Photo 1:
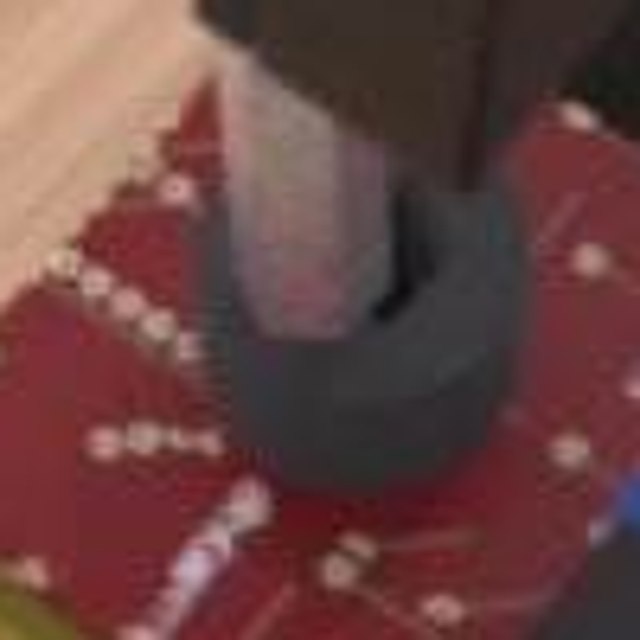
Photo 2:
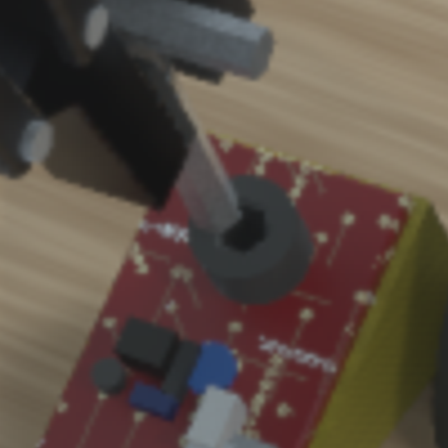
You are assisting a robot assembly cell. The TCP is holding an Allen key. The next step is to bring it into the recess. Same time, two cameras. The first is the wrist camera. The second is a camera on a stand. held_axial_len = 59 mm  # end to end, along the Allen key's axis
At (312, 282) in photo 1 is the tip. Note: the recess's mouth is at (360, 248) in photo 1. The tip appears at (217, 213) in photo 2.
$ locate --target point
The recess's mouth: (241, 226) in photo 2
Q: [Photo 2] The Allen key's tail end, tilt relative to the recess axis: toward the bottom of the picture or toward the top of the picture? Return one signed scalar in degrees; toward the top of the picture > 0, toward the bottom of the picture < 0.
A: +1

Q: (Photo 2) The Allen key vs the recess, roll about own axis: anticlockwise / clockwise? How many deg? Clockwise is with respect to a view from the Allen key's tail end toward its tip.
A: 0°

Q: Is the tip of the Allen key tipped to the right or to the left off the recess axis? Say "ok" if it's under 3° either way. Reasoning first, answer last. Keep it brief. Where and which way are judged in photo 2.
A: Tip at (217, 213)
50 mm back along its center line: (126, 31)
If it were straight, that would be at (110, 42)
The difference has a component of 16.3 px to the right
At about 8.16 px/mm, that's 16.3 / 8.16 = 2.0 mm
Its tail end leans asin(2.0 / 50) = 2° that way, so its tip points to the left
Answer: ok

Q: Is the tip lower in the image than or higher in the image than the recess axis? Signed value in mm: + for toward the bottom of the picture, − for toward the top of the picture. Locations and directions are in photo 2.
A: -1.5
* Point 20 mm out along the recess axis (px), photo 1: (359, 2)
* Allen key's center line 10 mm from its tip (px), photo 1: (305, 156)
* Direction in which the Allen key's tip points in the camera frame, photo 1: [0.01, 0.53, 0.85]
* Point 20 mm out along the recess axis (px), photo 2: (201, 161)
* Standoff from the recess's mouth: 1.6 mm
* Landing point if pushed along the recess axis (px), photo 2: (220, 218)
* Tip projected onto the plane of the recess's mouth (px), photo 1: (313, 299)
